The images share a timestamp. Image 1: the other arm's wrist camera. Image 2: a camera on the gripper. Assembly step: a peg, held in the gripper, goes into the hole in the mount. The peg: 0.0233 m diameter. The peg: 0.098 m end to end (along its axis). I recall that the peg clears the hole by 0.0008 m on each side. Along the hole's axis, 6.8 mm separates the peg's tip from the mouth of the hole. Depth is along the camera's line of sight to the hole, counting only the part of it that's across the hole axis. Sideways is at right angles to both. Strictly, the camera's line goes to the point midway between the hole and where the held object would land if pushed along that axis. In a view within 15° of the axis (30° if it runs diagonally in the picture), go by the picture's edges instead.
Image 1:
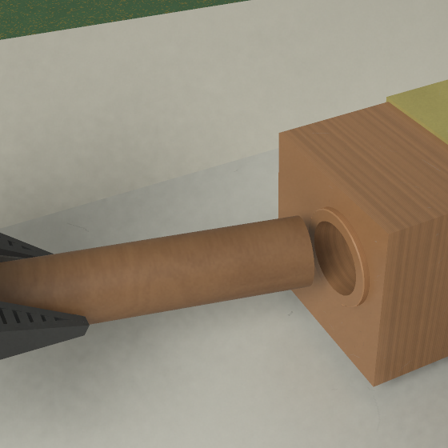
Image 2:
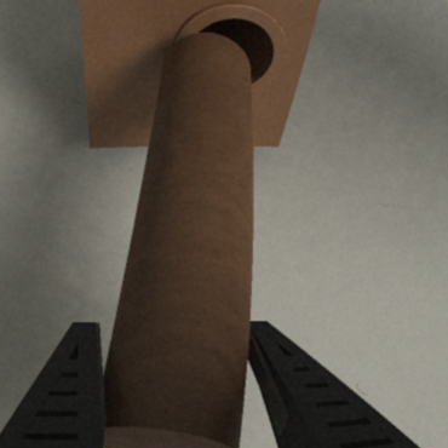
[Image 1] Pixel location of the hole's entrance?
x=334, y=258

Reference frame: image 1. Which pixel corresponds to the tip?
x=302, y=251

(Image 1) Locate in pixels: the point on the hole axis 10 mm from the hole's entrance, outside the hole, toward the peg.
x=307, y=267

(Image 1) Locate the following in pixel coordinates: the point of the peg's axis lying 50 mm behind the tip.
x=150, y=276

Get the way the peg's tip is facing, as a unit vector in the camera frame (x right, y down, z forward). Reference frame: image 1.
[0.97, -0.15, 0.17]

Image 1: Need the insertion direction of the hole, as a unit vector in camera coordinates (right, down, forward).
[0.91, -0.28, 0.32]

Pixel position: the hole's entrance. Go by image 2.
x=231, y=55

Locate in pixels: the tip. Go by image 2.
x=206, y=69

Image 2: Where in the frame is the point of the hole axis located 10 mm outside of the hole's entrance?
x=239, y=77

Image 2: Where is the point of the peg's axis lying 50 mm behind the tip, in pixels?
x=195, y=211

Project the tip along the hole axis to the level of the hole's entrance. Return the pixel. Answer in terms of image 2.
x=202, y=55

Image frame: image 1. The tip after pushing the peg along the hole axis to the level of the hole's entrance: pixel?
x=320, y=244

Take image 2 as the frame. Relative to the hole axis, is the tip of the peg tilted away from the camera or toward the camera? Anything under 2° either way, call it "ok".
Away

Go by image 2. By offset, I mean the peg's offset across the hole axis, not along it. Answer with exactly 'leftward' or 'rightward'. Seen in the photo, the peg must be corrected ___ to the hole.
rightward

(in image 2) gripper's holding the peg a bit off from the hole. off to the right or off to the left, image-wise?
to the left

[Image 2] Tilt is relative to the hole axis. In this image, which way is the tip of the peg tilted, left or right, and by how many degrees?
Right, 11 degrees

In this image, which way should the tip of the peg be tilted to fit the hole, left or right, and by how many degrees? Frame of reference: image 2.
Left, 11 degrees

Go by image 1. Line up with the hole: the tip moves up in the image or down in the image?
Down

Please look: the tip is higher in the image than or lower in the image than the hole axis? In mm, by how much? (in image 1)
Higher, 5.5 mm
